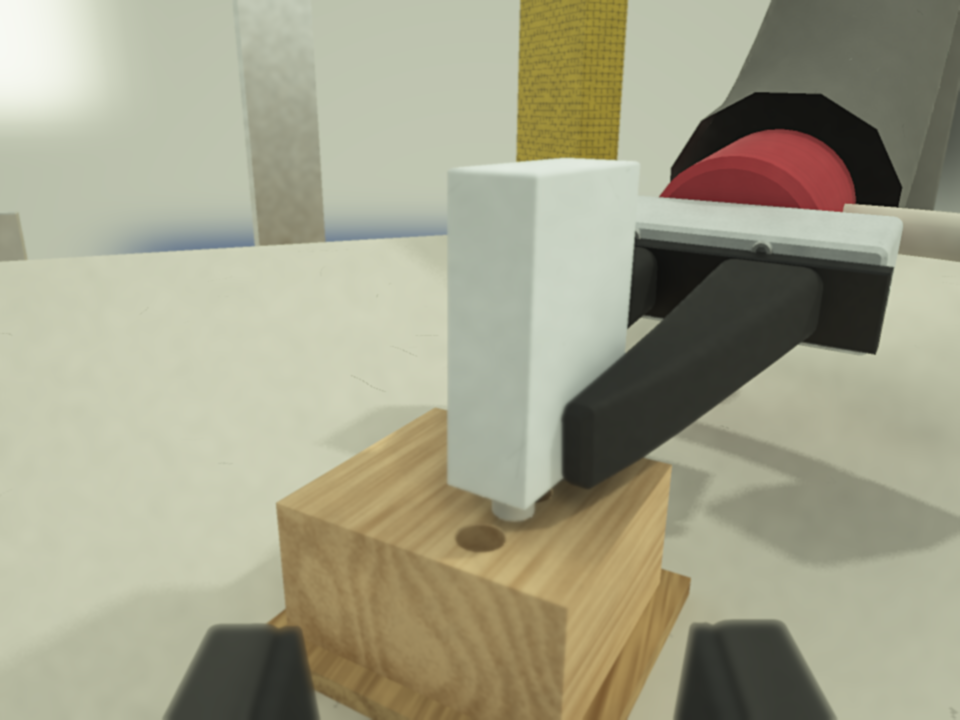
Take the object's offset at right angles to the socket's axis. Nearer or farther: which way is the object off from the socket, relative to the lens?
Farther

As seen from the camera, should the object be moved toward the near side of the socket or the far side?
near

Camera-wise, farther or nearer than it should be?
Farther

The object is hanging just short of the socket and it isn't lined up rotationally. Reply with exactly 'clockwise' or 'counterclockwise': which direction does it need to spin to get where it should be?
counterclockwise

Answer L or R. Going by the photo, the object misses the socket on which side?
R
